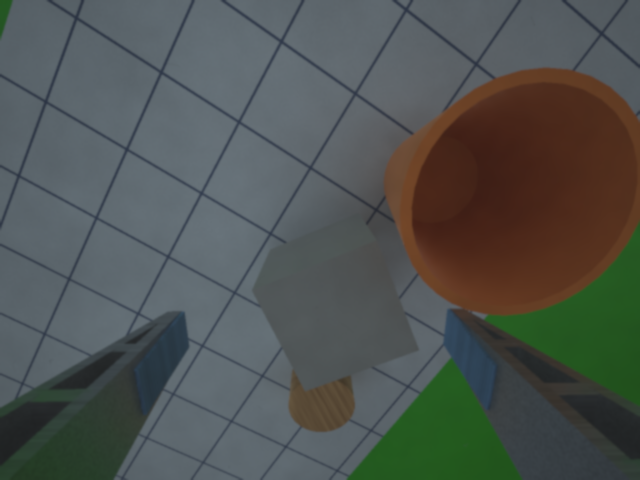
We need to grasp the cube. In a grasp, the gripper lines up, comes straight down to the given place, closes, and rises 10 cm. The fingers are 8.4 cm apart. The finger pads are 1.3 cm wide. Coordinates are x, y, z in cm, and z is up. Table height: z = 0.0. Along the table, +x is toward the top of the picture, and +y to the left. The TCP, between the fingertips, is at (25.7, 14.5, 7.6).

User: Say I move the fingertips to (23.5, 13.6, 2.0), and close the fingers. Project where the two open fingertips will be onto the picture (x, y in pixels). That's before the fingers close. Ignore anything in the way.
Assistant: (253, 307) and (415, 305)

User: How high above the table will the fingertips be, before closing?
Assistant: 2.0 cm

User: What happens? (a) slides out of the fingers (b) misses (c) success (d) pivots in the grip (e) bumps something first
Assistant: c

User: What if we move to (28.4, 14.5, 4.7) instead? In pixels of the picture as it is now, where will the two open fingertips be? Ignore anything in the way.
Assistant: (208, 228) and (423, 227)

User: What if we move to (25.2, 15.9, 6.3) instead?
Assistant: (164, 323) and (392, 321)
